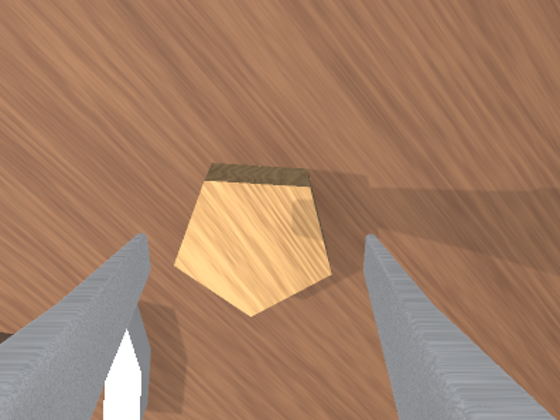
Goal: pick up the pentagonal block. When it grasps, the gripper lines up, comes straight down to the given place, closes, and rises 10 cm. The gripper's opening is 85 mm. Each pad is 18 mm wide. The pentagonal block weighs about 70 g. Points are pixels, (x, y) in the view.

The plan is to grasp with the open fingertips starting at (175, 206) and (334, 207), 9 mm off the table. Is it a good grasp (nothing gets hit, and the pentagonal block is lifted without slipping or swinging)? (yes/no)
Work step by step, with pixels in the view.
Way in: clear.
The fingers overlap it by 17 mm from their tips.
Width at the pads: 70 mm
Once gripped, the pads press on it about 20° from head-on.
Weight: about 70 g
Center of mass: (255, 235), 14 mm horizontally from the middle of where it's gripped
The pads can hold that.
Answer: yes
